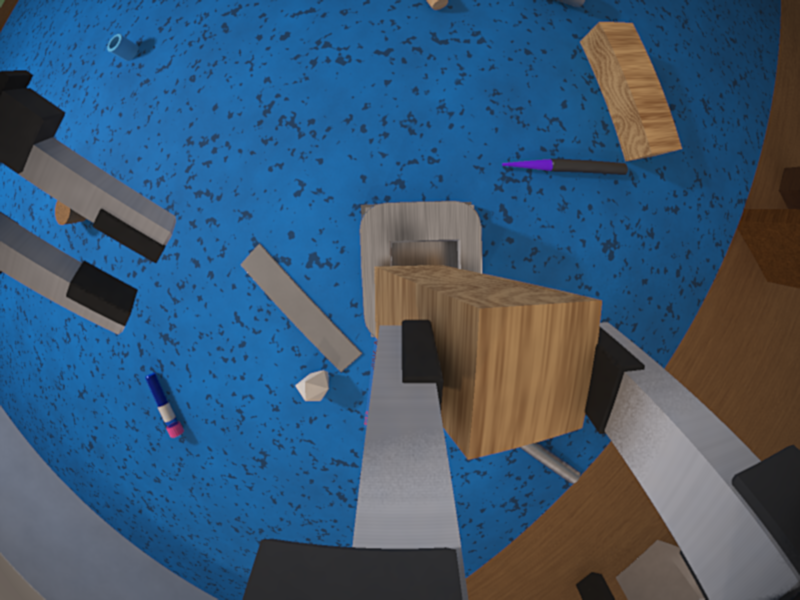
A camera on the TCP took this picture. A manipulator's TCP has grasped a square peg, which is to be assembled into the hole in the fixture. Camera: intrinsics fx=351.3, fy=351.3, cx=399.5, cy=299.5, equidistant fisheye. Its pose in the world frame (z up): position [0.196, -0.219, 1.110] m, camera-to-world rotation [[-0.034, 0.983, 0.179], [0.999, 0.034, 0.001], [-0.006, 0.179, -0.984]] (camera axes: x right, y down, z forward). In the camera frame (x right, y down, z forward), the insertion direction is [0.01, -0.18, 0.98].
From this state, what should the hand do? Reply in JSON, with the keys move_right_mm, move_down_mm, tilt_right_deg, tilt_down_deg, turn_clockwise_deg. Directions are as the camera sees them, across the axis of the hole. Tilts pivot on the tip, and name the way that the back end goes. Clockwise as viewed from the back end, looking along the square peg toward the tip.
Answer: {"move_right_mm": 10.0, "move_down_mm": -12.4, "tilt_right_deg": -15, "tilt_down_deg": 0, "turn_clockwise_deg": -2}
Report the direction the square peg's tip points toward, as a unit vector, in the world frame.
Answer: [0.02, -0.26, -0.96]
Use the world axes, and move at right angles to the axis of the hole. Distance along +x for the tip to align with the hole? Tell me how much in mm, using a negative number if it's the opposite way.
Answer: -12.7
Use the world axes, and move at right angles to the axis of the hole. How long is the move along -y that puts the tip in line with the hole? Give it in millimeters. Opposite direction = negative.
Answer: -9.6
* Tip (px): (409, 300)
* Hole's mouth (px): (425, 275)
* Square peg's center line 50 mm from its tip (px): (443, 321)
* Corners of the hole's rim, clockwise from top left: (391, 242), (458, 241), (459, 307), (393, 309)
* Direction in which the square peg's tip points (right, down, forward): [-0.26, -0.17, 0.95]
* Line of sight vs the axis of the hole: 7°
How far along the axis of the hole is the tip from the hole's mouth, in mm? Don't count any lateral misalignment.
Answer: Unclear when looking along the axis: roughly 0 to 19 mm. A side view would settle it.
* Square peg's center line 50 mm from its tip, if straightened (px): (411, 322)
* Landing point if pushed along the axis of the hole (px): (408, 296)
